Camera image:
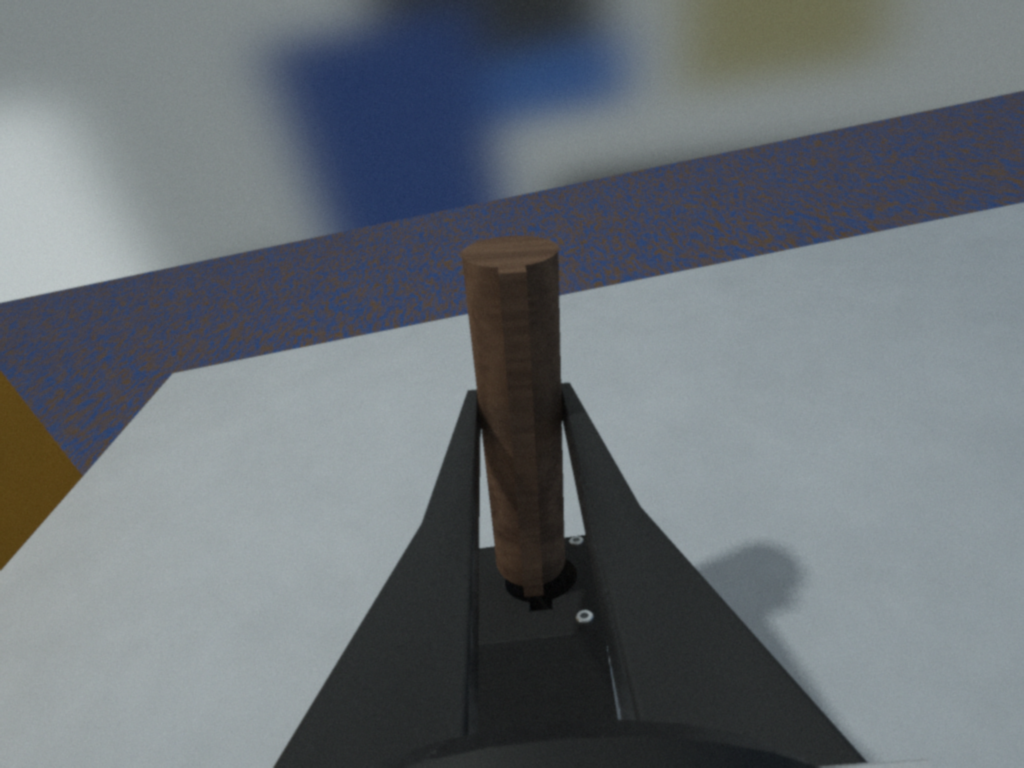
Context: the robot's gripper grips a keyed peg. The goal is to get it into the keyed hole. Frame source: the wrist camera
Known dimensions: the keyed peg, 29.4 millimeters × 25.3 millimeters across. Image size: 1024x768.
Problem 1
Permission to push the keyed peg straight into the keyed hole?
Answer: No. Swing the keyed peg's rear end 5° to the left and 14° further from the camera, pivoting on its tip. Turn it 3° clockwise, as seen from its rear end. Shift the keyed peg 0.2 cm to the right and 0.3 cm nearer to the camera. Then push it straight in.
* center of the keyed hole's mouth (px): (540, 577)
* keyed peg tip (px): (530, 557)
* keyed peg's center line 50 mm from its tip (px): (523, 450)
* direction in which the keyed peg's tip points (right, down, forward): [0.06, 0.85, 0.52]
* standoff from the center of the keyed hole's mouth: 0.7 cm
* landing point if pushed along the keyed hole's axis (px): (533, 574)
